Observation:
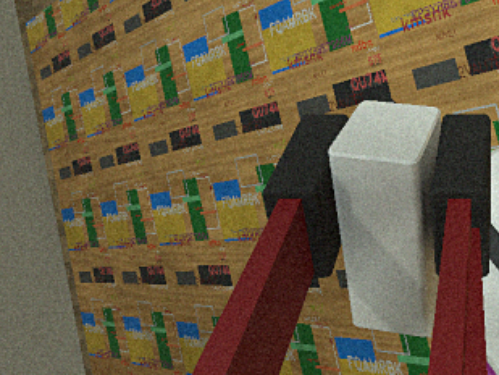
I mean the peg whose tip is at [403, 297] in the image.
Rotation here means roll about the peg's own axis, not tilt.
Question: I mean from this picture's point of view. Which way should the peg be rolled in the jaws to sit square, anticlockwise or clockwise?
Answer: Anticlockwise

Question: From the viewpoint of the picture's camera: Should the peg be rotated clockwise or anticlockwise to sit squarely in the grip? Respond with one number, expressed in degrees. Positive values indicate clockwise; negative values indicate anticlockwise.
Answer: -9

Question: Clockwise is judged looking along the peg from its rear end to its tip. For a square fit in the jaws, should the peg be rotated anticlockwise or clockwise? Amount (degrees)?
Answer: 9 deg anticlockwise
